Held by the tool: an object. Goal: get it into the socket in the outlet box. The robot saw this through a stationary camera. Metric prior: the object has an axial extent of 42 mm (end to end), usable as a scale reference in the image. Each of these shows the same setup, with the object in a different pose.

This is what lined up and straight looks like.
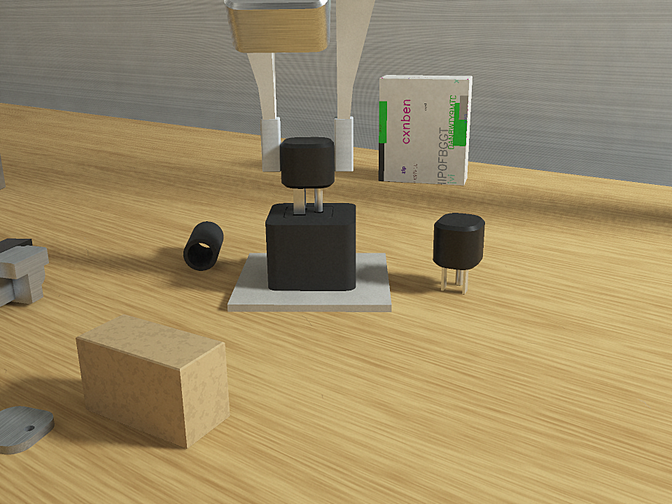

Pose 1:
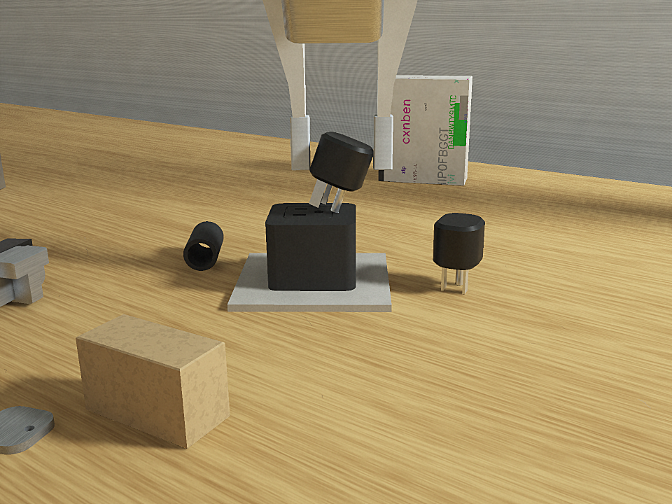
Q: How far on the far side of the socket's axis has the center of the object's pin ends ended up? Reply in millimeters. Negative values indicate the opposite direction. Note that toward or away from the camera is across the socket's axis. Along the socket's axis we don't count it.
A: -2
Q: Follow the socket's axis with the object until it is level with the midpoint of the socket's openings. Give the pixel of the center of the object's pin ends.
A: [325, 212]
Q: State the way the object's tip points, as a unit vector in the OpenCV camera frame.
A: [-0.33, 0.89, 0.31]
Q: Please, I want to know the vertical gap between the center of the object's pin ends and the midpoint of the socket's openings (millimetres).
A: 3

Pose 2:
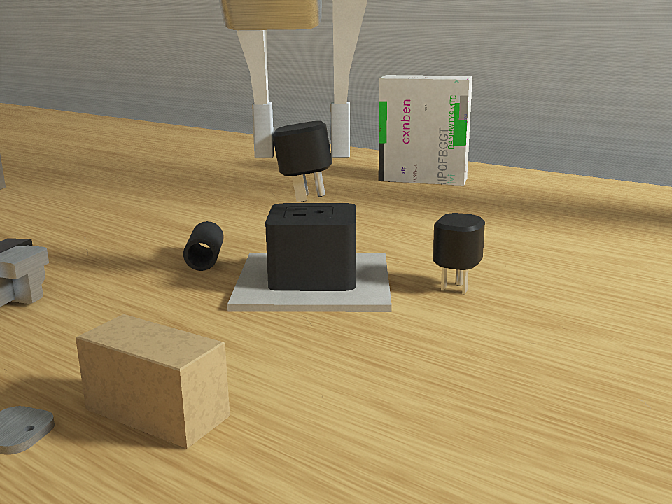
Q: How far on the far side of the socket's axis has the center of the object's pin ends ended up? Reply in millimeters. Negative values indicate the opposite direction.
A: 0
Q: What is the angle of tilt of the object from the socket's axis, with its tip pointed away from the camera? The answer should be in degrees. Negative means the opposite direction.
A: -1
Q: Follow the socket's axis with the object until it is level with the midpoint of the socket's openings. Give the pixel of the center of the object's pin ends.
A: [311, 211]
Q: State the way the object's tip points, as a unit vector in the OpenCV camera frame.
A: [0.17, 0.93, 0.31]
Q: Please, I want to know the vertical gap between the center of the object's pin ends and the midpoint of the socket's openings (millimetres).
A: 9

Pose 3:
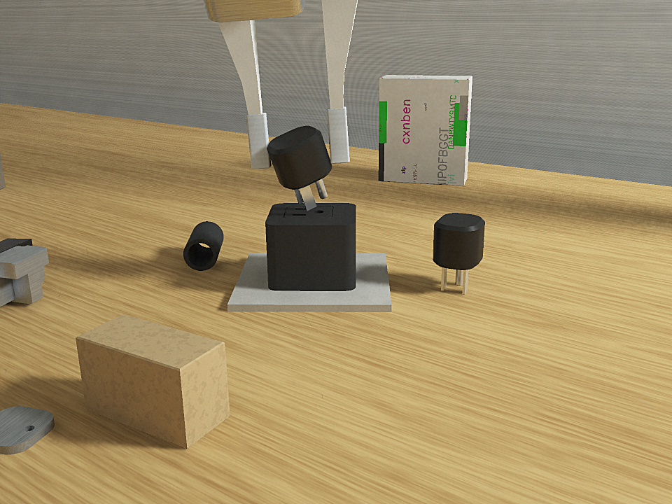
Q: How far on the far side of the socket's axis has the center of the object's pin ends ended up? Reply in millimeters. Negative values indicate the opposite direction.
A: 0
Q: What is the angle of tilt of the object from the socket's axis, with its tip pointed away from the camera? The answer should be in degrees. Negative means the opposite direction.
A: 12
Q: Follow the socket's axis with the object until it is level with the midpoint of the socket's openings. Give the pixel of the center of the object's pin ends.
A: [315, 211]
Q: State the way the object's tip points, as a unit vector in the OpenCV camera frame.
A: [0.29, 0.82, 0.50]
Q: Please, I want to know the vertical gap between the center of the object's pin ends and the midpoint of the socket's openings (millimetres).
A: 6

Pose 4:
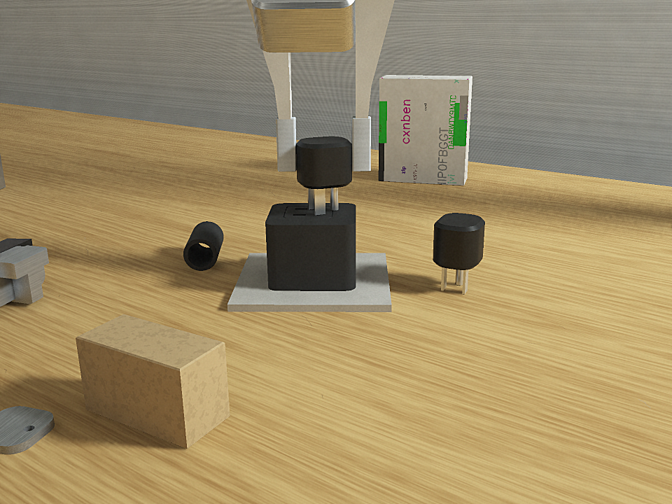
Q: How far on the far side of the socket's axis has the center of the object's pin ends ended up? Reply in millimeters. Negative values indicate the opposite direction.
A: 0
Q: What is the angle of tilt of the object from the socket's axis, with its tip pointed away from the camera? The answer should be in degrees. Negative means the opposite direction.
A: 0
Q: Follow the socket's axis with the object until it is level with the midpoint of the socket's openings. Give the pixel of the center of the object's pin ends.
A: [324, 211]
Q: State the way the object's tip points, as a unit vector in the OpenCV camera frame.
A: [0.01, 0.95, 0.33]
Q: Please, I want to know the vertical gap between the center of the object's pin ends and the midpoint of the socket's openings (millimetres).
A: 0
